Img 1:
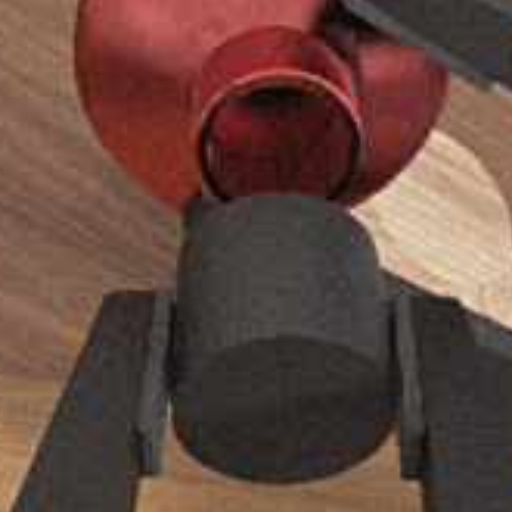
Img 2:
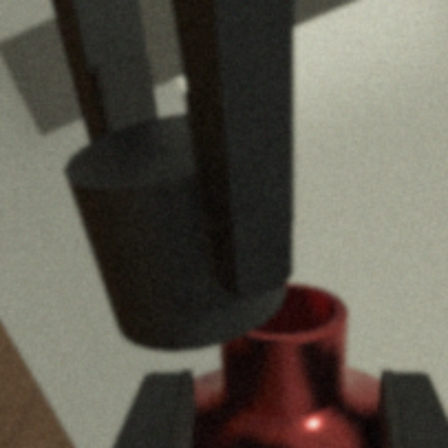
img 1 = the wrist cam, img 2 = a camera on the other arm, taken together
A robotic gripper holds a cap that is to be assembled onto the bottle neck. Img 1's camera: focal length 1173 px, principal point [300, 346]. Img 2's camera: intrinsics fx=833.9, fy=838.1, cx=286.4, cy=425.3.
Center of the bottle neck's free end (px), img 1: [278, 151]
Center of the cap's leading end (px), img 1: [278, 270]
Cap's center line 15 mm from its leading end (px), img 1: [282, 361]
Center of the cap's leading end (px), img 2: [201, 304]
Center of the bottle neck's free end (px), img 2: [282, 309]
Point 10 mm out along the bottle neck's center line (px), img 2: [282, 247]
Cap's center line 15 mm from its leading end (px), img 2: [175, 205]
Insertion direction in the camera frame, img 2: [0.01, 0.82, 0.57]
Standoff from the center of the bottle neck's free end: 4.4 mm
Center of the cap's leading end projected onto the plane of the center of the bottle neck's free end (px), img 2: [203, 332]
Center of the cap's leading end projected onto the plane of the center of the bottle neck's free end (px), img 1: [275, 250]
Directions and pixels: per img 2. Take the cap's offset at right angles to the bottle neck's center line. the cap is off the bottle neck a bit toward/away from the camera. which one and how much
toward, 6.3 mm
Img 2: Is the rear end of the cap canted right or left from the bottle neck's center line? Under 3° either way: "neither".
Left
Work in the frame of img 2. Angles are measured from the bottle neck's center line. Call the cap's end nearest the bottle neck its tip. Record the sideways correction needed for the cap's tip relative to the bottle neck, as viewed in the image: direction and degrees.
Left, 9°
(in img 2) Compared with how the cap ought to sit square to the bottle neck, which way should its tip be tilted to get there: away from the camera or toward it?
Toward it
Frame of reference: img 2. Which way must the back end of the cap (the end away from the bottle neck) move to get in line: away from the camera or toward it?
Away from the camera
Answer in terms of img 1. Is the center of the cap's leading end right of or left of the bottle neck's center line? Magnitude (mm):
1.9 mm left
